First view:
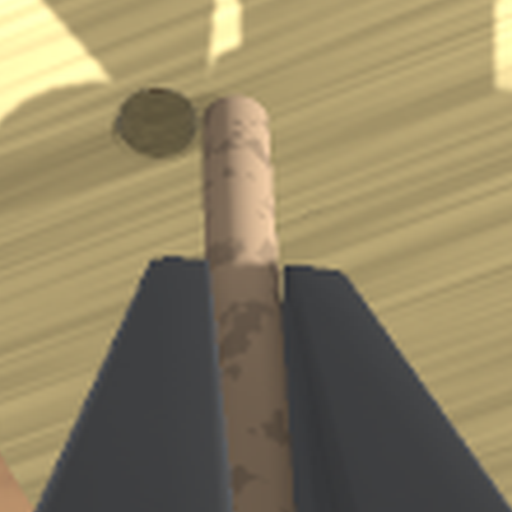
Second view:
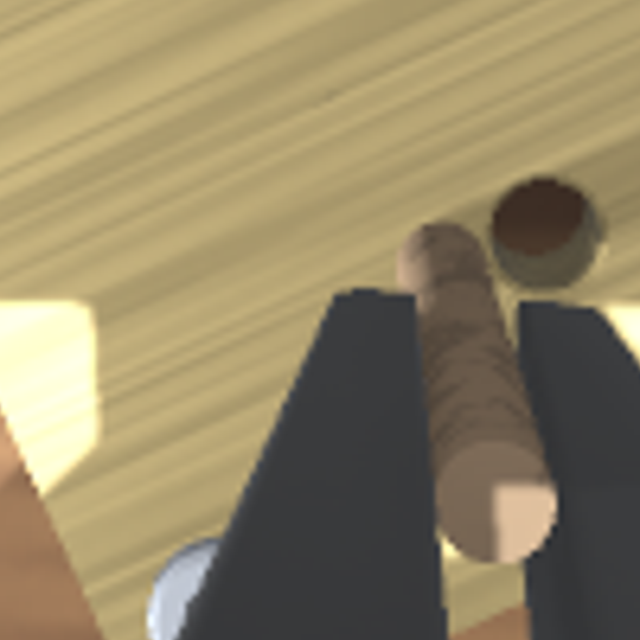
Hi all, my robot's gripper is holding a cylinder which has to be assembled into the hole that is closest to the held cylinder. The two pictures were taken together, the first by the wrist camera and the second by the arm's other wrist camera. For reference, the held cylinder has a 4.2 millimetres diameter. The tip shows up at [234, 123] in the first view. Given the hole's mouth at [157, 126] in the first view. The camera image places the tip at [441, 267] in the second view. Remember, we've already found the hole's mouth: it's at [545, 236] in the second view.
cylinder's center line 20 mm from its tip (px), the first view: [244, 335]
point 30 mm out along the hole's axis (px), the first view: [153, 462]
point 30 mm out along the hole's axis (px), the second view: [614, 412]
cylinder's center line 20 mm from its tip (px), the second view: [466, 377]
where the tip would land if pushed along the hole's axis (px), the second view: [440, 261]
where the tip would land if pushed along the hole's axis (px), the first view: [234, 112]
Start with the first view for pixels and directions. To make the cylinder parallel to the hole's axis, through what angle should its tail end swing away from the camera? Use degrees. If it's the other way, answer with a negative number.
0
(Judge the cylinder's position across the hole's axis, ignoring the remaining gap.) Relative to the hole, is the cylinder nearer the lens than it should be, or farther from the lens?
Nearer
